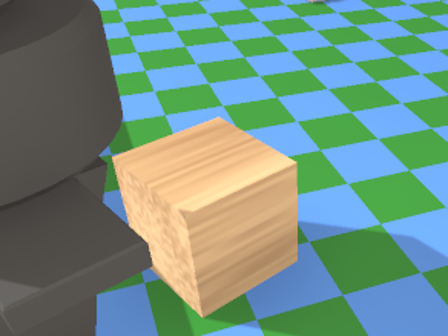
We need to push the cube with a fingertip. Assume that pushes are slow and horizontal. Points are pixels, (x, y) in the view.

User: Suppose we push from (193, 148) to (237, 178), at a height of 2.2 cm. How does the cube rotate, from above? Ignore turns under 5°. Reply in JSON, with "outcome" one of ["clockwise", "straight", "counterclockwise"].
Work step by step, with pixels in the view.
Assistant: In the view, it goes mostly right.
The center of mass is at (211, 212).
The push's line passes above the center of mass.
Pushing right, above the center of mass, turns it clockwise.
Answer: {"outcome": "clockwise"}
